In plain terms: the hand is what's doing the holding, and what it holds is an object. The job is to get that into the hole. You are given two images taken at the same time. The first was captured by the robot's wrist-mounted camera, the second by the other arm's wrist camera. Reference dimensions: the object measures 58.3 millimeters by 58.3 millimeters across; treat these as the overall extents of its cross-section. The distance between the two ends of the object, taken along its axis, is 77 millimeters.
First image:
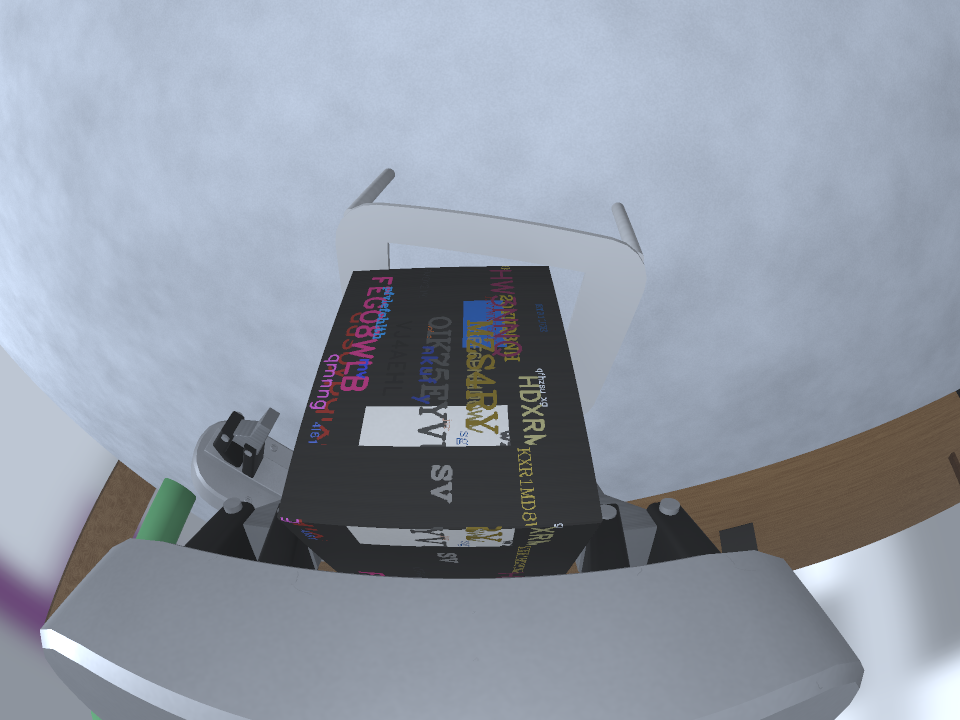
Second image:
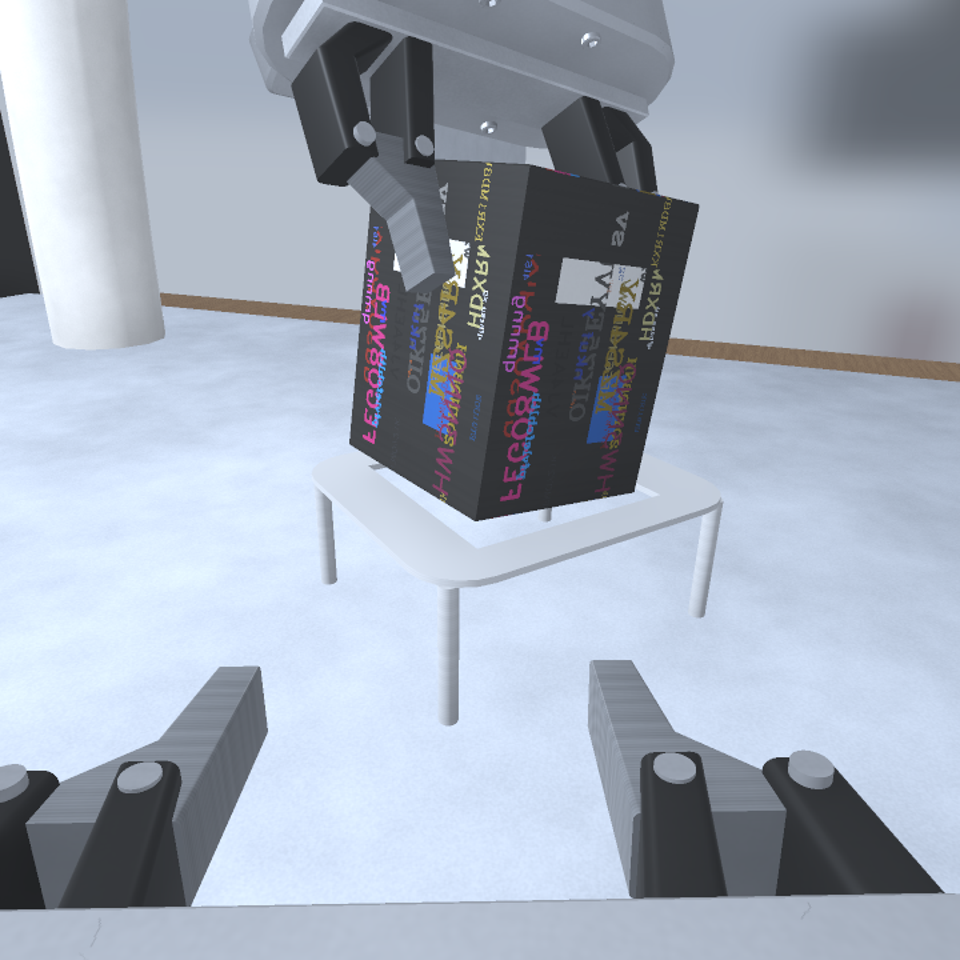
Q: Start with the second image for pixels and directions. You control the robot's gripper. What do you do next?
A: Swing the object's rear end 7.1° left and 4.2° toward the camera, pivoting on its leading end. Roll it 6.1° clockwise, as seen from its rear end. Move the object 5.5 mm right and 4.2 mm away from the camera. Then push it straight in.
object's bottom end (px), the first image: (454,338)
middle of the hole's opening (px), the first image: (476,331)
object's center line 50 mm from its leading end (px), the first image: (449,470)
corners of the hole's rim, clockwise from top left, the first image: (387,242), (586,272), (545,400), (395,376)
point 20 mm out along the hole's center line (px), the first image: (467,373)
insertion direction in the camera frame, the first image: [0.13, -0.70, 0.70]
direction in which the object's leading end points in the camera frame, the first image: [-0.01, -0.72, 0.69]
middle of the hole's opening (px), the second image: (508,479)
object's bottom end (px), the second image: (490,468)
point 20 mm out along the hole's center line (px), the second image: (511,414)
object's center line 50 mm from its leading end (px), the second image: (518,290)
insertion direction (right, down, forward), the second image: [-0.02, 0.92, 0.39]
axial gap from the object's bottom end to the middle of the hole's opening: 5.0 mm
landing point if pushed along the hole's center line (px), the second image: (489,484)
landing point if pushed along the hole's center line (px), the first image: (456,329)
